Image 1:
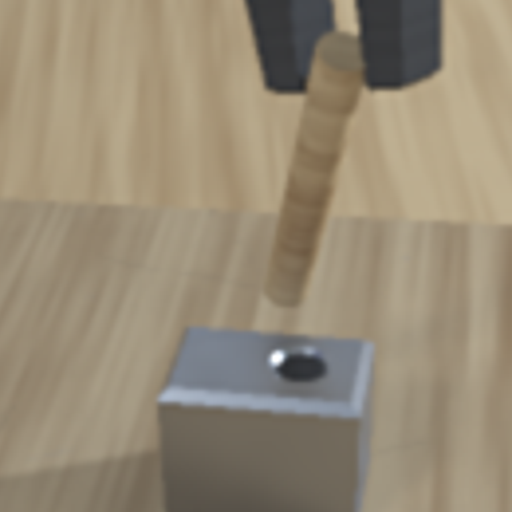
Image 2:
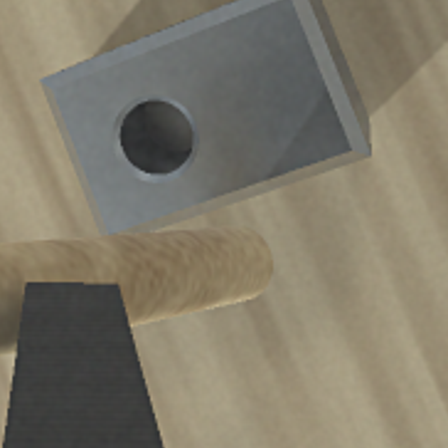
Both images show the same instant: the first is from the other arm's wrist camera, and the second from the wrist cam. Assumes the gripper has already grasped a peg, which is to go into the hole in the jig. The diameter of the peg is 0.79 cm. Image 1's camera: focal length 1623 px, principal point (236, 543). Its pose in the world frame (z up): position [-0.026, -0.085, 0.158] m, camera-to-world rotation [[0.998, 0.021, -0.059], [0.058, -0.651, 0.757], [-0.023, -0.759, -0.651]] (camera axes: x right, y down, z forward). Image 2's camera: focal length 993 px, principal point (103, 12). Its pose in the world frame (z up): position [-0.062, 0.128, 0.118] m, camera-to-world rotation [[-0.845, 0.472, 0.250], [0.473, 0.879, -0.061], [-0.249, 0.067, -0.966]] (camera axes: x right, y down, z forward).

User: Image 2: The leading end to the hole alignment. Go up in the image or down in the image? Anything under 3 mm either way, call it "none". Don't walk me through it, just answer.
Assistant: up

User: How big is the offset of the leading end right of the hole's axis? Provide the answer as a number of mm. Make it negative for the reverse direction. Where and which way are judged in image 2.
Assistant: 10.3

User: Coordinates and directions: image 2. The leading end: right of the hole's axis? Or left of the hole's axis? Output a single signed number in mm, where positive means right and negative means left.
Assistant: 10.3

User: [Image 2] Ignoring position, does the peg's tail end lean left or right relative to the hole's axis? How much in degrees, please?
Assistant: 18° left

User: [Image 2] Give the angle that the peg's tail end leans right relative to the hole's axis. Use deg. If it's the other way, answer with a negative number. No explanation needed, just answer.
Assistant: -18

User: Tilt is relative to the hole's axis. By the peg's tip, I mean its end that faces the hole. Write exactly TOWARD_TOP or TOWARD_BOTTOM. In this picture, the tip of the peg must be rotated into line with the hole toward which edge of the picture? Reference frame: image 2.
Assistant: TOWARD_TOP

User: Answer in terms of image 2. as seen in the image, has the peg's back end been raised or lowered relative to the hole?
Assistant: it's been raised.
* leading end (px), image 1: (285, 289)
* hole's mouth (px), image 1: (301, 364)
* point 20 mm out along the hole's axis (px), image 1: (301, 258)
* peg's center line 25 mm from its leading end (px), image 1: (309, 190)
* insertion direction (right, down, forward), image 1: [0.02, 0.76, 0.65]
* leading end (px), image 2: (239, 262)
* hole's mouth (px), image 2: (155, 138)
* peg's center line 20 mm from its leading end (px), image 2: (149, 276)
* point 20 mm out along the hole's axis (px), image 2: (113, 178)
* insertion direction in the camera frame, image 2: [0.25, -0.07, 0.97]
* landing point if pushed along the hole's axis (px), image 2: (243, 250)
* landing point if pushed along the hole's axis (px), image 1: (285, 312)
